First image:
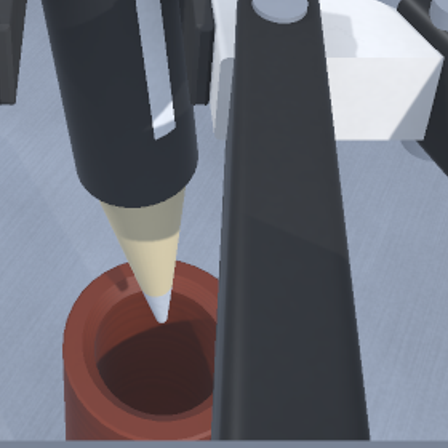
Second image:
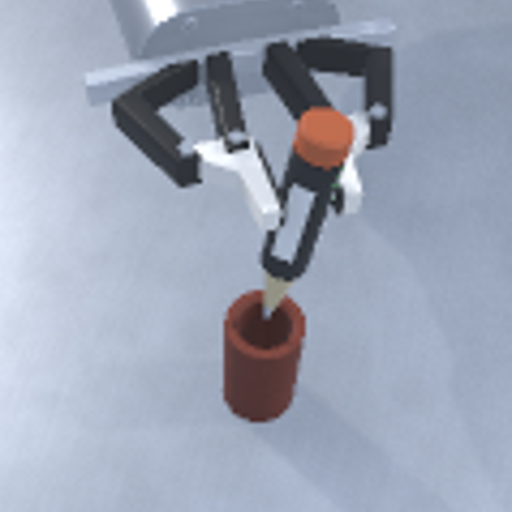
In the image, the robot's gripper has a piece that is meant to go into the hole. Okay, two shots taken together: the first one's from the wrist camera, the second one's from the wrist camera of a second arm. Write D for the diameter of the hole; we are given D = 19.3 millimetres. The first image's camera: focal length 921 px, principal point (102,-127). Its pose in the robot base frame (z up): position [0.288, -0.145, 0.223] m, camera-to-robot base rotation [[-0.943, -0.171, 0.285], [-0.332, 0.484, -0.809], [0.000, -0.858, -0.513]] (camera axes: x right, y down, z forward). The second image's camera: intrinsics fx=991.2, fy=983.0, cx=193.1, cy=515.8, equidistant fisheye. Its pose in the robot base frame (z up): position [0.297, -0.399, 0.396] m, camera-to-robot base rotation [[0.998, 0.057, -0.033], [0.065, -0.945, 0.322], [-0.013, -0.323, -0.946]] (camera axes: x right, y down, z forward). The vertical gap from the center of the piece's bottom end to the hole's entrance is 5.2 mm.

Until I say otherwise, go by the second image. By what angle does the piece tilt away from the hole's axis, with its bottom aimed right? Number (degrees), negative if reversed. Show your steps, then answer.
Bottom at (266,316)
50 mm back along its center line: (294,229)
If it were straight, that would be at (274,233)
The difference has a component of 19.3 px right
At about 3.32 px/mm, that's 19.3 / 3.32 = 5.8 mm
Its back end leans asin(5.8 / 50) = 7° that way, so its bottom points left
Answer: -7

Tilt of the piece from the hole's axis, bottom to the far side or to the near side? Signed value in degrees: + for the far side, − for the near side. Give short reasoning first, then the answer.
If it were straight, the piece would be seen about 31° from end-on
It's seen about 34° from end-on
Its back end leans 34 - 31 = 3° to the far side, so its bottom points to the near side
Answer: -3
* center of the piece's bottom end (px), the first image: (161,317)
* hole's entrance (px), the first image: (160,341)
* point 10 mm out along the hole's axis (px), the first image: (162,299)
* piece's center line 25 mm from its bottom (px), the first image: (143,201)
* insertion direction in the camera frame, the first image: [0.00, 0.86, 0.51]
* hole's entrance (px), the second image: (265,323)
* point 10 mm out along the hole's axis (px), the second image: (266,308)
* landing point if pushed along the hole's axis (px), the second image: (265,323)
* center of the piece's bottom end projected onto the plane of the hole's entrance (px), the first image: (160,339)
